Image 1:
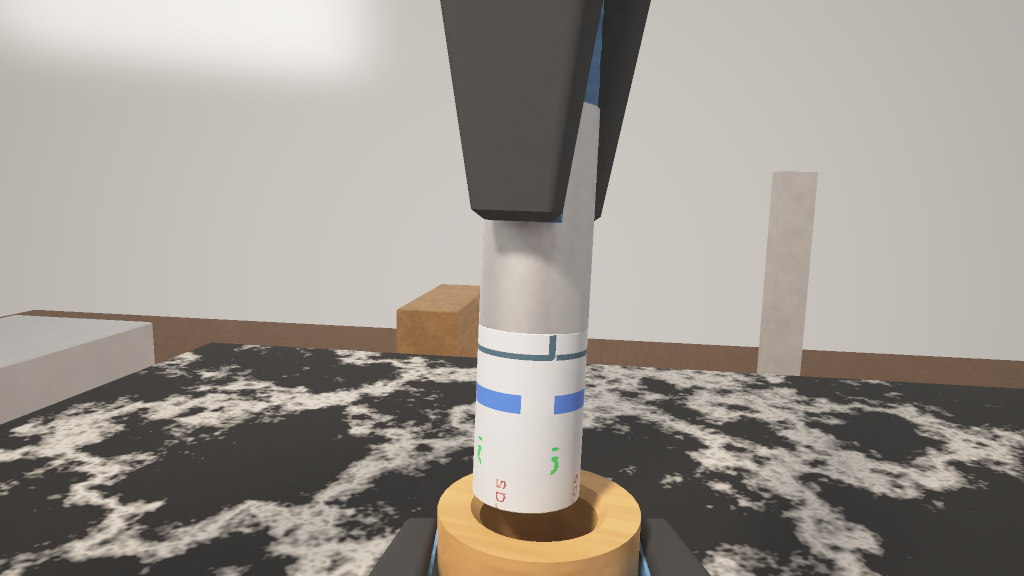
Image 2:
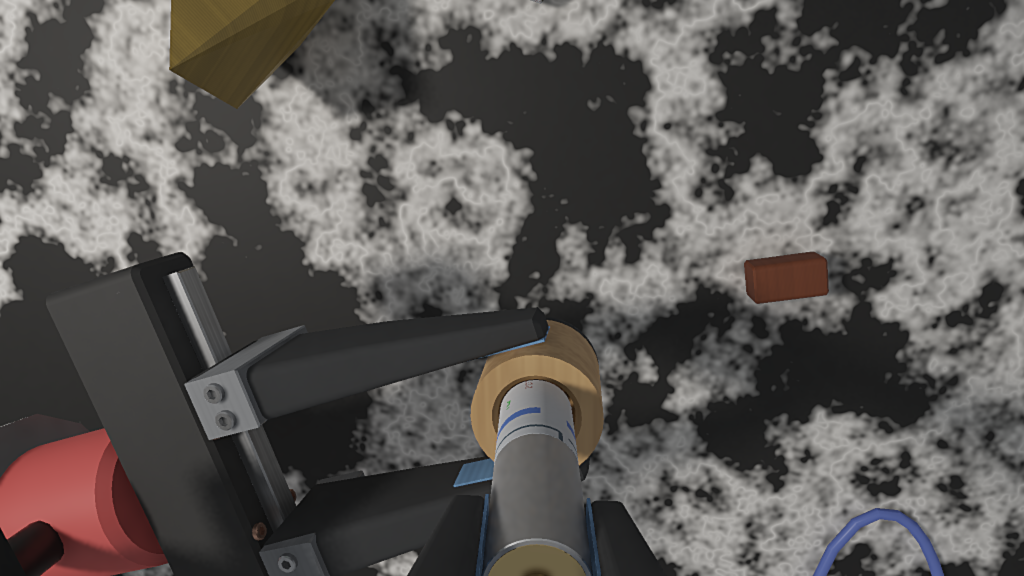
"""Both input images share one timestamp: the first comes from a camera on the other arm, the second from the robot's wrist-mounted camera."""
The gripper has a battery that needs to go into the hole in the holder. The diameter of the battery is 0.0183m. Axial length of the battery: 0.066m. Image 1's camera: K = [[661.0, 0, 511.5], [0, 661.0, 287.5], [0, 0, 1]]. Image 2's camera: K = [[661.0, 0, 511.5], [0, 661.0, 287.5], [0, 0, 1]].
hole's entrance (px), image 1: (538, 505)
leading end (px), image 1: (525, 491)
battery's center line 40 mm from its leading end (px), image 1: (536, 260)
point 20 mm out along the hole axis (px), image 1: (541, 393)
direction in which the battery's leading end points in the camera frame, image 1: [-0.04, 0.99, 0.10]
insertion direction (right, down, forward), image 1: [-0.02, 0.99, 0.16]
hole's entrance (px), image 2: (536, 417)
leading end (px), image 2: (535, 412)
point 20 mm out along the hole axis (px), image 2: (531, 455)
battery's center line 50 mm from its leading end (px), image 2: (536, 532)
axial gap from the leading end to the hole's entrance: 2 mm
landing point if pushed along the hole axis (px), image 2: (536, 409)
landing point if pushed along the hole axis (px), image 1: (525, 503)
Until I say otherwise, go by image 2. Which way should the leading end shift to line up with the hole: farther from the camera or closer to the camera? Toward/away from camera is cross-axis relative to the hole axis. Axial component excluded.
farther
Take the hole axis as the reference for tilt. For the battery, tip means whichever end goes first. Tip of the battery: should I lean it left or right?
Right.
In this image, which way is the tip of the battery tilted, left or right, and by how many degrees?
Left, 3 degrees
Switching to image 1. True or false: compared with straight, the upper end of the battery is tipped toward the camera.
False
